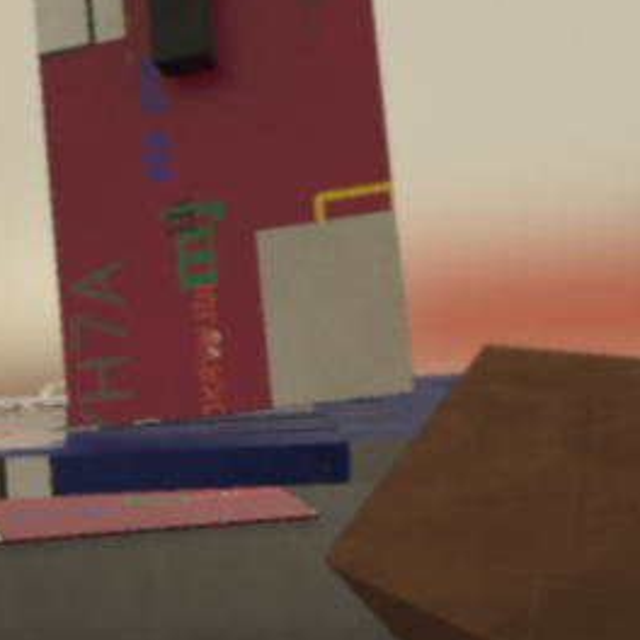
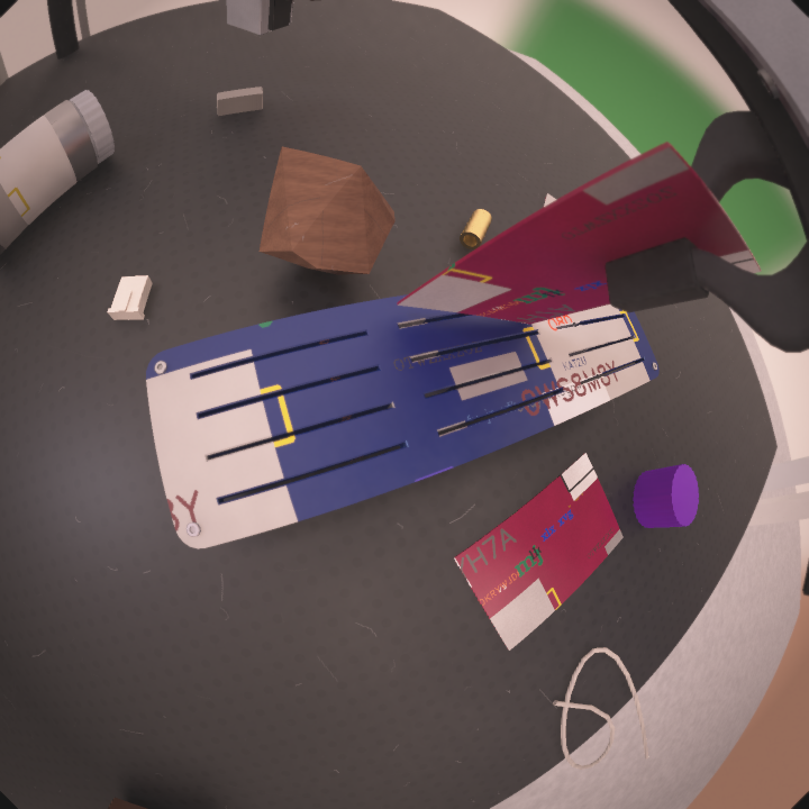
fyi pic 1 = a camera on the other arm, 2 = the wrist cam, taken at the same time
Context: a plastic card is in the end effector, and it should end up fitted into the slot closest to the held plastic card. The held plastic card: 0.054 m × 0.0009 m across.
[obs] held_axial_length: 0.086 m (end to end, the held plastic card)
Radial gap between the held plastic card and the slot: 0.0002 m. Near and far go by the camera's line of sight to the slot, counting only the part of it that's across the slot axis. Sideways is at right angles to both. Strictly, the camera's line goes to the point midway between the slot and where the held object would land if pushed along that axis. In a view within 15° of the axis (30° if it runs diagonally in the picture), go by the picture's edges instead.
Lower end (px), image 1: [235, 413]
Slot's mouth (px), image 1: [224, 434]
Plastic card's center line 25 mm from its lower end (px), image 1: [220, 260]
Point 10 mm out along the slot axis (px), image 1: [222, 372]
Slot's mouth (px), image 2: [470, 313]
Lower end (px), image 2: [471, 313]
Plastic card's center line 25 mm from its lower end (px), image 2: [519, 294]
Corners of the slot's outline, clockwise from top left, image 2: [401, 323], [523, 303], [525, 306], [402, 326]
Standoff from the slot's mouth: 3.0 mm
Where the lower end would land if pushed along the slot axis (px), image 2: [467, 317]
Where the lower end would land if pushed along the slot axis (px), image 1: [235, 431]
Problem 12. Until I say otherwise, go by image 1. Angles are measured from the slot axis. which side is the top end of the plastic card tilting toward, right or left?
left
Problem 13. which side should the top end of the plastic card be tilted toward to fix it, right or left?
right
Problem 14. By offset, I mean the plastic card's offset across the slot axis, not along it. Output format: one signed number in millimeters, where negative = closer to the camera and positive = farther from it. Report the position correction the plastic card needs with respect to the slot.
-1.8
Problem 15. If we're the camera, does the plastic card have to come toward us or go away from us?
toward us
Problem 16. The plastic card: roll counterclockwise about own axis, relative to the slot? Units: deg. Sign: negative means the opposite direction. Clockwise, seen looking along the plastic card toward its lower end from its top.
-15
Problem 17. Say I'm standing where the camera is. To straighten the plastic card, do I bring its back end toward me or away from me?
Toward
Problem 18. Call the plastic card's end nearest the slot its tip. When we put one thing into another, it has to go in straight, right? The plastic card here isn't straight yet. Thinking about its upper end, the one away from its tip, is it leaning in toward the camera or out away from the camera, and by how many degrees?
Out away from the camera, 17 degrees.
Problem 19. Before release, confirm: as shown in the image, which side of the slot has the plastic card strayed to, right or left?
Right
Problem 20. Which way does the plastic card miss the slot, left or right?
right
